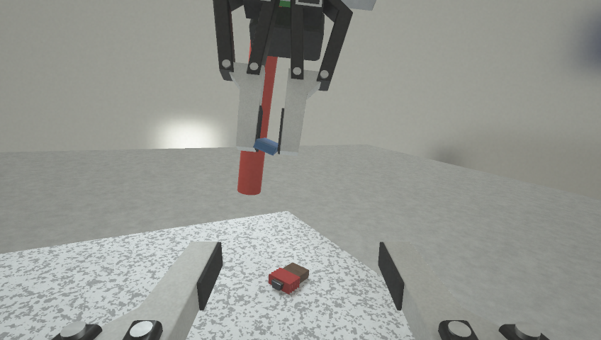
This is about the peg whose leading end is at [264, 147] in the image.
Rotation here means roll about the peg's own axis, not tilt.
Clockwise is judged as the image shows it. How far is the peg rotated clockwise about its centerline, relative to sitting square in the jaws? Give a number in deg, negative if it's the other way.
18
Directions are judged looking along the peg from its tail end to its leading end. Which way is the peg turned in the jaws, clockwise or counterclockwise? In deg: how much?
Counterclockwise, 18°
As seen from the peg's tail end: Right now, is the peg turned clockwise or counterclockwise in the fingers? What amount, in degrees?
Counterclockwise, 18°
